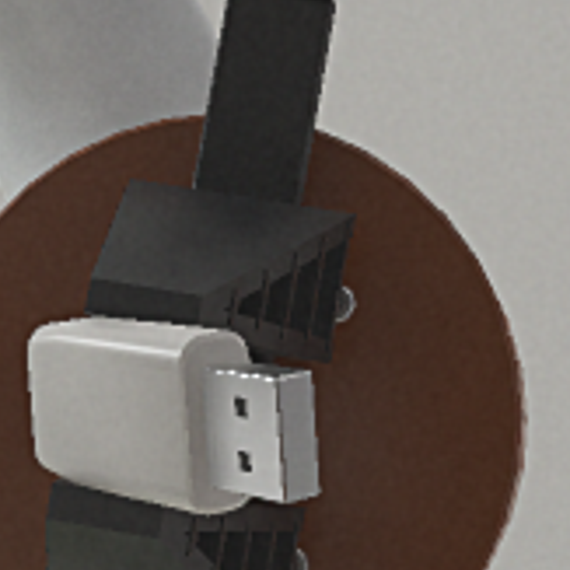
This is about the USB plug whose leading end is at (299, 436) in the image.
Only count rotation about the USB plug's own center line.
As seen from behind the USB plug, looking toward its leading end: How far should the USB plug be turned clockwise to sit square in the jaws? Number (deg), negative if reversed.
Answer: -18
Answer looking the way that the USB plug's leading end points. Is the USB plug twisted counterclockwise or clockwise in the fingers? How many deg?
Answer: clockwise, 18°
